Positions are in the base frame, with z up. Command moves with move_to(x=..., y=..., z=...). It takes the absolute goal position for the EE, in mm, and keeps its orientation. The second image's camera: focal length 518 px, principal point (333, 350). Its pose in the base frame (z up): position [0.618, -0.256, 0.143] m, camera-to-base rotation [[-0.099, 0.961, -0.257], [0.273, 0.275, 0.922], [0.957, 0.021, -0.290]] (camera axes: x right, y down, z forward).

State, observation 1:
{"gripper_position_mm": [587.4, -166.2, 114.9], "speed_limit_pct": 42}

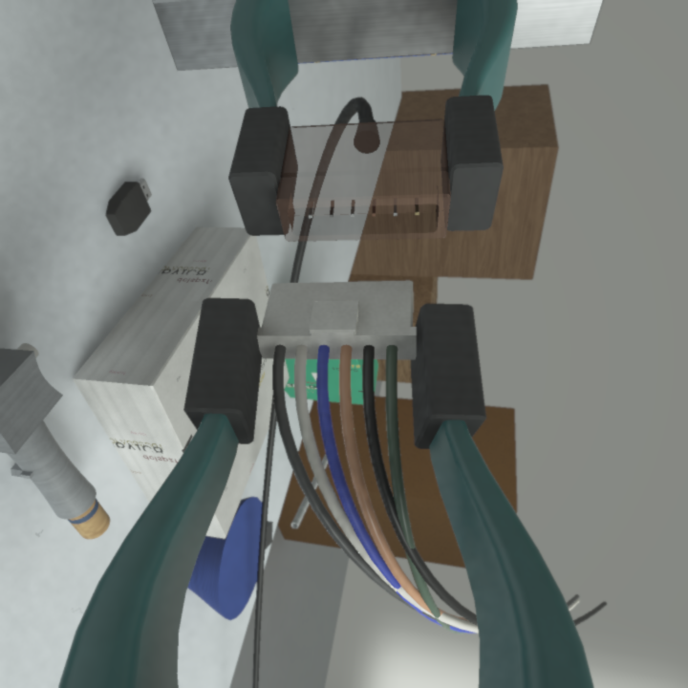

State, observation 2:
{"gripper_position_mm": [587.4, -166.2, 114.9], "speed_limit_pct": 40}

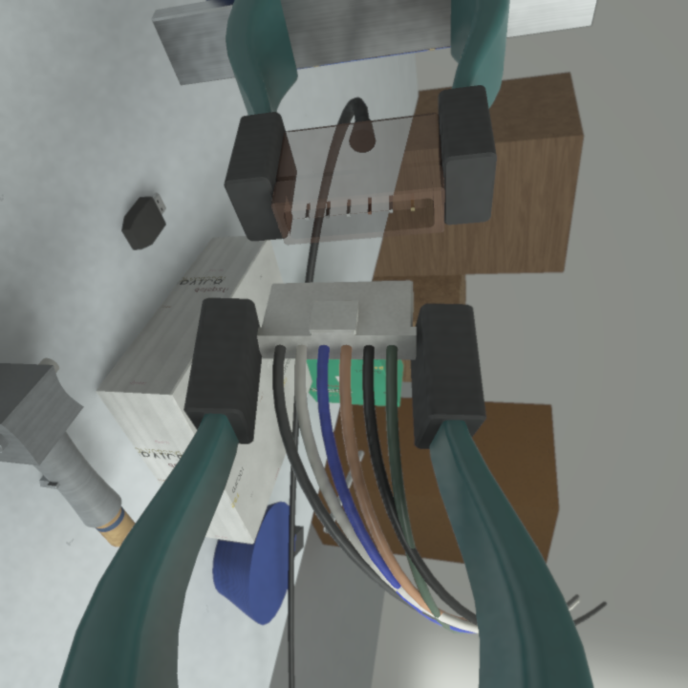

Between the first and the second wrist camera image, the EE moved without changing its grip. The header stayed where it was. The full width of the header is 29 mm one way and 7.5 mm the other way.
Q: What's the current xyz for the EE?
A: [587.4, -166.2, 114.9]
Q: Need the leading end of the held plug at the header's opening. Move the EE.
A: move_to(x=574.6, y=-172.3, z=118.6)
